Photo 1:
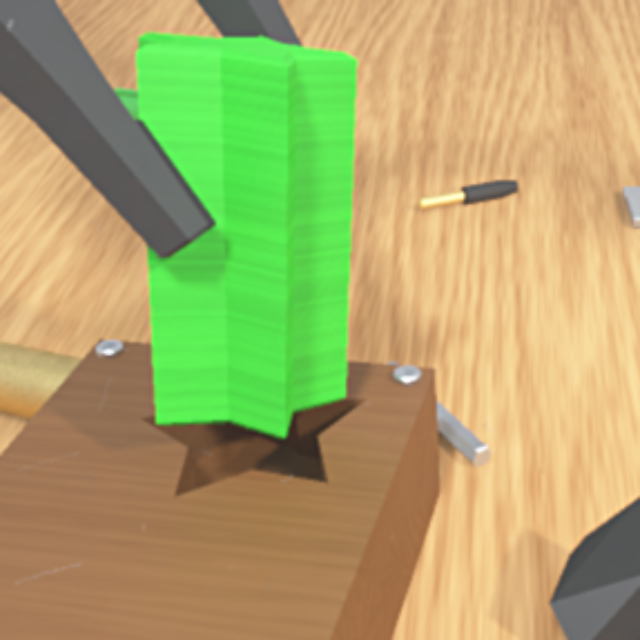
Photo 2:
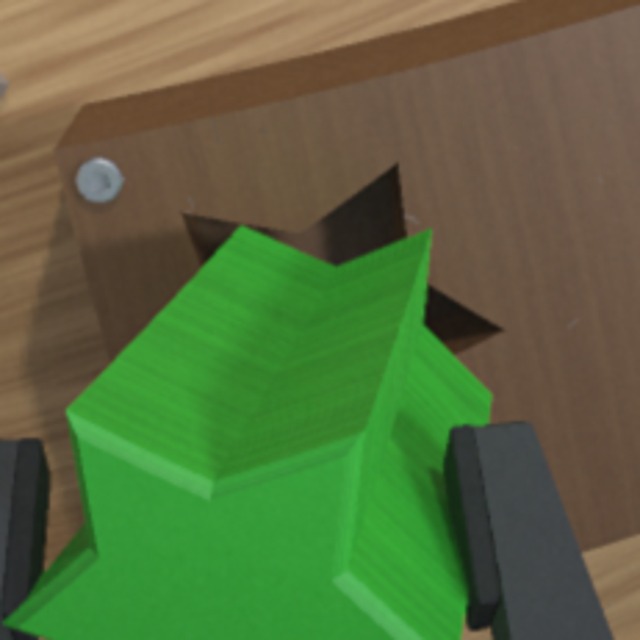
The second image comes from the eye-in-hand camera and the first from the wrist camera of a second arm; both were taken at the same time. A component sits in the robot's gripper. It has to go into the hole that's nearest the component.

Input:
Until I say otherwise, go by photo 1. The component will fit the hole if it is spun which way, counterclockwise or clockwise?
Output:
counterclockwise

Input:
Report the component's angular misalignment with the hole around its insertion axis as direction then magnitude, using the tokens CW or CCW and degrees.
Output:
CW 12

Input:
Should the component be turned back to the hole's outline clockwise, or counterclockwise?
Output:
counterclockwise

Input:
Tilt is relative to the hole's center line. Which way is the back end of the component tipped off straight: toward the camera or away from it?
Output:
The back end is tipped away from the camera.

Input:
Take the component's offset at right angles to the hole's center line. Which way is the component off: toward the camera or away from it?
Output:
Toward the camera, 1.1 mm.

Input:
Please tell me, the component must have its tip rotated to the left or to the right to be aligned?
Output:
To the right.

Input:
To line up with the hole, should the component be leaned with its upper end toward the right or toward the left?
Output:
Its upper end should be leaned toward the left.

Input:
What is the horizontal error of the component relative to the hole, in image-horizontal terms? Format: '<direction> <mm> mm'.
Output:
left 1.3 mm

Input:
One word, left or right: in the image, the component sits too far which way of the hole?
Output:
left

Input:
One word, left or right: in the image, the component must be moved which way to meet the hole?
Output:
right
